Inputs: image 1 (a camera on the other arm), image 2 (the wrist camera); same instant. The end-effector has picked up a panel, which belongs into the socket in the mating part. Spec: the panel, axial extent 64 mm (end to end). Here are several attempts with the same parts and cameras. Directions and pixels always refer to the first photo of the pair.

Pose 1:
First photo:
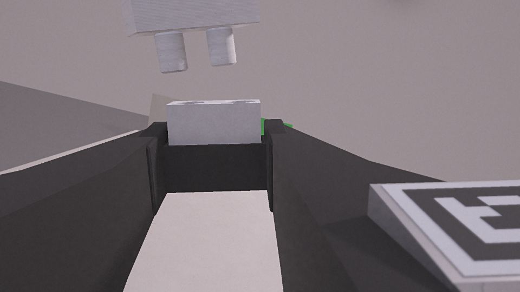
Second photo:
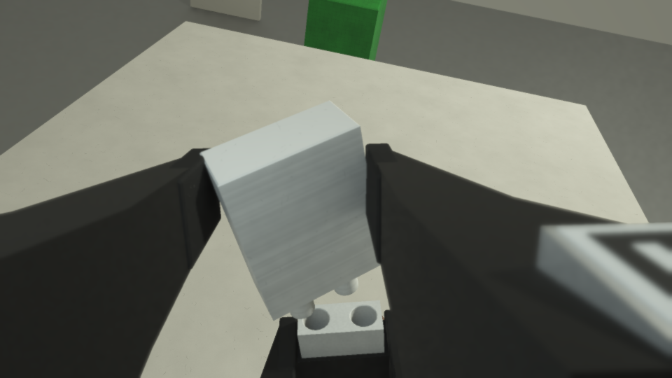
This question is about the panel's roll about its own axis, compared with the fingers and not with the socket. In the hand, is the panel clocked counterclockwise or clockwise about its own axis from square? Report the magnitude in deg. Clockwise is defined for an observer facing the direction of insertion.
counterclockwise, 26°
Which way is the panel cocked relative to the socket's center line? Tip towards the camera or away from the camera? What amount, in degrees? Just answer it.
away, 2°
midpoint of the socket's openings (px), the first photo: [215, 102]
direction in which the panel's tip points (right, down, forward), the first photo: [0.11, 0.96, 0.26]

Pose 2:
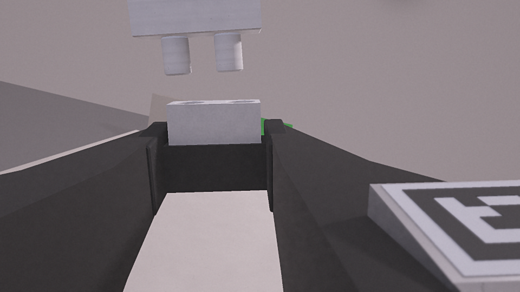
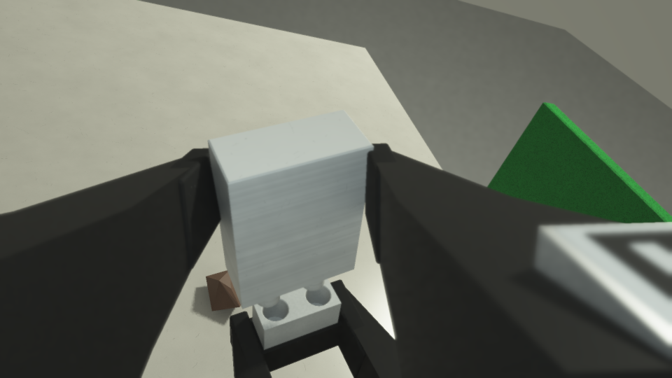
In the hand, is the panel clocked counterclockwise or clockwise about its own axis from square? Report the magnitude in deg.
counterclockwise, 24°
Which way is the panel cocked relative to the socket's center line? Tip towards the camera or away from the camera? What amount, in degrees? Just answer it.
0°
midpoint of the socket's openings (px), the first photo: [215, 102]
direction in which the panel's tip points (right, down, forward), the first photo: [0.06, 0.97, 0.22]

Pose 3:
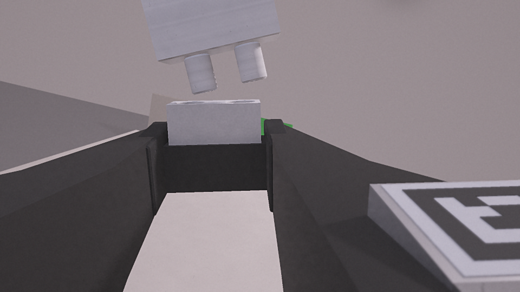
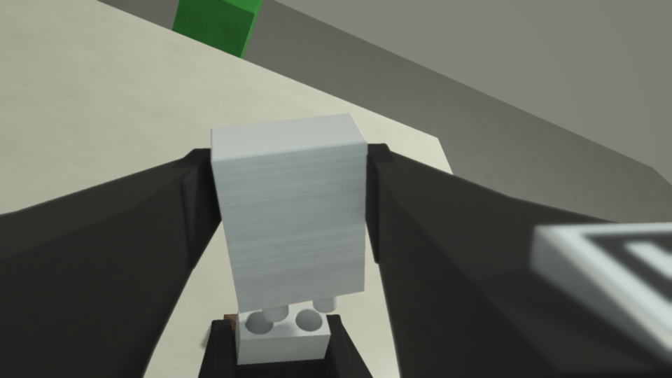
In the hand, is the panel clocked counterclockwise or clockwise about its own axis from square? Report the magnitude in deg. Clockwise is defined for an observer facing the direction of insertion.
counterclockwise, 11°
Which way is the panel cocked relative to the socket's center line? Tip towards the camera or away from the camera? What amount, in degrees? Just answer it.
towards, 4°
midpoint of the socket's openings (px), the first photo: [215, 102]
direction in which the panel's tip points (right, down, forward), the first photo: [0.22, 0.96, 0.16]

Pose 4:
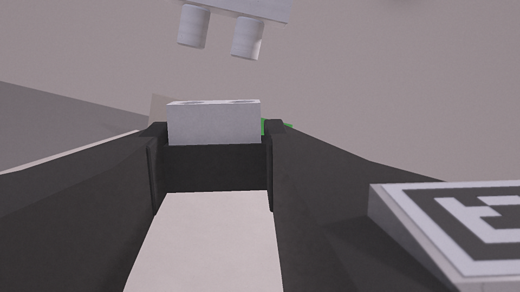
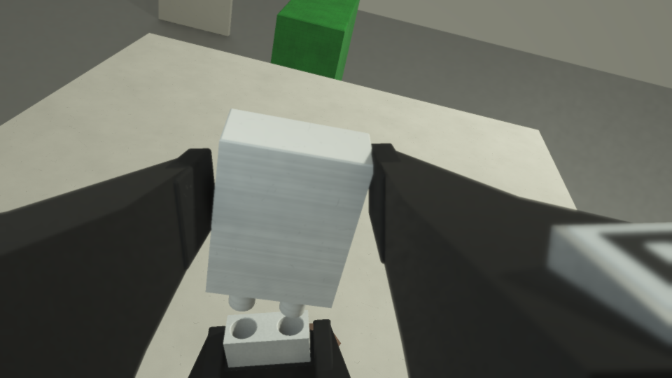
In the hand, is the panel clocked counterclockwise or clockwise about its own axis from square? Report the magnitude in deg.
0°
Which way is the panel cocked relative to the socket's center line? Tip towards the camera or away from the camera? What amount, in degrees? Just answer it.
away, 3°
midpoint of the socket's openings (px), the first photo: [215, 102]
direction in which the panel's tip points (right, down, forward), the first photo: [-0.21, 0.95, 0.22]
